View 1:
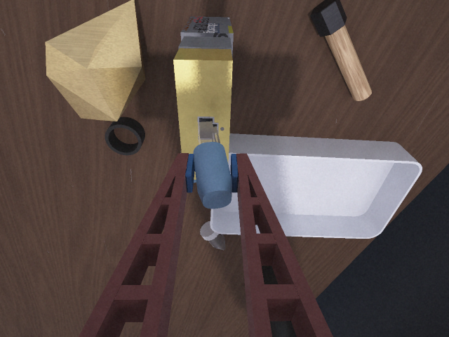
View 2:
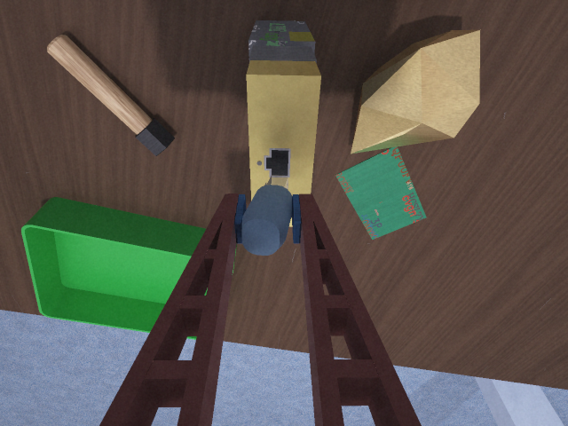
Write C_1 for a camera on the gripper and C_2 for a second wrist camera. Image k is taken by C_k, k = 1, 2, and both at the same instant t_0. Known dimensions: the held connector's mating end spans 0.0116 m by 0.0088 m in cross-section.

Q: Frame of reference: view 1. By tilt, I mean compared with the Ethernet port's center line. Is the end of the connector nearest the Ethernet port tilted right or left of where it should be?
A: left

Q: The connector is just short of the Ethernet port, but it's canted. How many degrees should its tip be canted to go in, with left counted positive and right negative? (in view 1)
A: -10°

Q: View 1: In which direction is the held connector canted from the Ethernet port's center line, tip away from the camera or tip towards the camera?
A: towards

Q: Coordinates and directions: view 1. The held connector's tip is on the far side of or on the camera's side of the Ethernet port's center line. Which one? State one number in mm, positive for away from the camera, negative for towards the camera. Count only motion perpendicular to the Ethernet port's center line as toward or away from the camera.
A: -5.0

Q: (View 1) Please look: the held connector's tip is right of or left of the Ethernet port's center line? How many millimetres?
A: left, 0.4 mm

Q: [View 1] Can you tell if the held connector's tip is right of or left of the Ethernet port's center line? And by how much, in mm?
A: left, 0.4 mm
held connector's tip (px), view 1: (205, 131)
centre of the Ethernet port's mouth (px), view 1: (206, 128)
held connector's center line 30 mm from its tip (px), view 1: (213, 180)
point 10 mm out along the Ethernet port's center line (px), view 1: (205, 138)
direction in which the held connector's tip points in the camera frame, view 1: [-0.16, -0.74, 0.65]
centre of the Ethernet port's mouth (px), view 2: (279, 163)
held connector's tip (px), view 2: (279, 188)
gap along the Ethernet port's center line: 11.8 mm
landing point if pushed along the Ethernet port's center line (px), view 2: (279, 173)
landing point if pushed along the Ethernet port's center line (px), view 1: (205, 119)

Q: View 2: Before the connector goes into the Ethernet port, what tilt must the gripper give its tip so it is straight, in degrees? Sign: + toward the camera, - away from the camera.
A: +12°

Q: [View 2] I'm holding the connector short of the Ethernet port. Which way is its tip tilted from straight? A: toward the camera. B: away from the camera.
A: B
